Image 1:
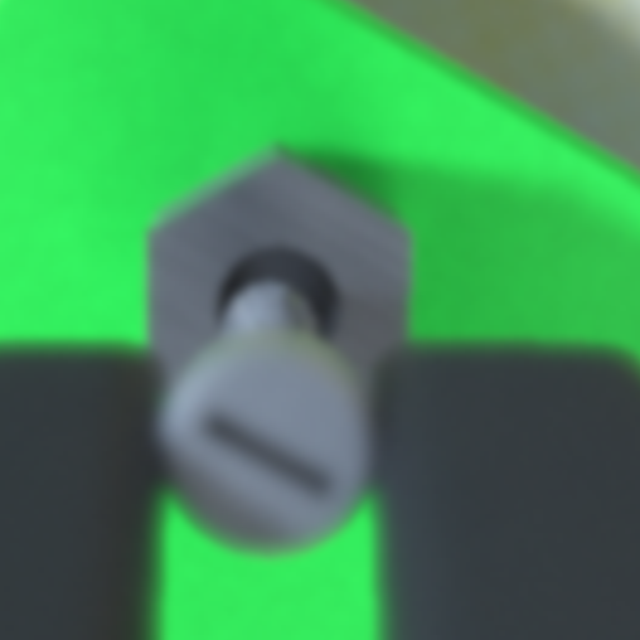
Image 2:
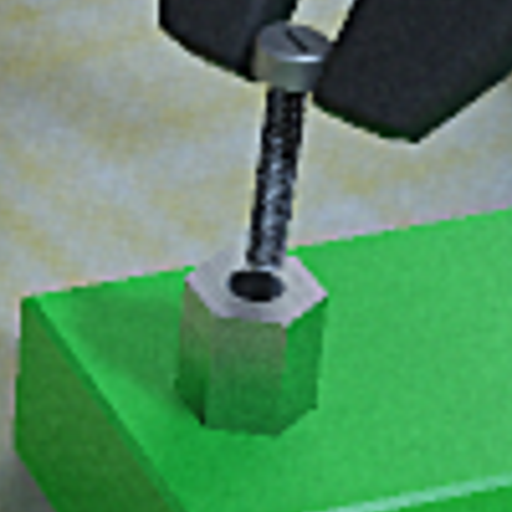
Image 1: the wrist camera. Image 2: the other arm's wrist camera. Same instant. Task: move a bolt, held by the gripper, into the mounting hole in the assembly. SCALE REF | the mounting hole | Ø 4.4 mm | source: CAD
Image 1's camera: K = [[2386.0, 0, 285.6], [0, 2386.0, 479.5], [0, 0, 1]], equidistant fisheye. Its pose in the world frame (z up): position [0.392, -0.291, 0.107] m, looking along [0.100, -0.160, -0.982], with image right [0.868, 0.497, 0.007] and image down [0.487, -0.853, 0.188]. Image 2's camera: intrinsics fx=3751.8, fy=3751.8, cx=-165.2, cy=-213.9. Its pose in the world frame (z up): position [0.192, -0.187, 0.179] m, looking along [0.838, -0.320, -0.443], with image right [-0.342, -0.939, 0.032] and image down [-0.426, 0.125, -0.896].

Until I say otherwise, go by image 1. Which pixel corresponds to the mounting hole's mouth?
(278, 308)

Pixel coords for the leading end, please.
(269, 326)

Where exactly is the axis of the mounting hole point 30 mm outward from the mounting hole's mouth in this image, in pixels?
(284, 467)

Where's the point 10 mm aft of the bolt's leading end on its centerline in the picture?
(269, 388)

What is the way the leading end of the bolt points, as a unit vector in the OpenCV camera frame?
[-0.01, -0.25, 0.97]

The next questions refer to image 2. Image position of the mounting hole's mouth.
(255, 285)

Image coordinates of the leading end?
(264, 262)

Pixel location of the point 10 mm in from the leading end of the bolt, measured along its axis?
(280, 143)

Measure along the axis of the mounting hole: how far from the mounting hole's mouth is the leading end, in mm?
2 mm

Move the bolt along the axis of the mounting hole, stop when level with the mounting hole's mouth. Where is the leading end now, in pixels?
(262, 285)

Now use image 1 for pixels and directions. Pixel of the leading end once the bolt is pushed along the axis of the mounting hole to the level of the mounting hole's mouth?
(269, 319)

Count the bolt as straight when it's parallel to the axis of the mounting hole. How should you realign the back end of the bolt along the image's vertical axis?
Tilt it up

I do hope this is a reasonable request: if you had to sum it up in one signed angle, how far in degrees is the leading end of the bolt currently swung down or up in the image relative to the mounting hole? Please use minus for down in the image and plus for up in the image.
+3°

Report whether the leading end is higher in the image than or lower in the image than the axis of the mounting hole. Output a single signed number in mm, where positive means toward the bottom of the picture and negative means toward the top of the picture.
0
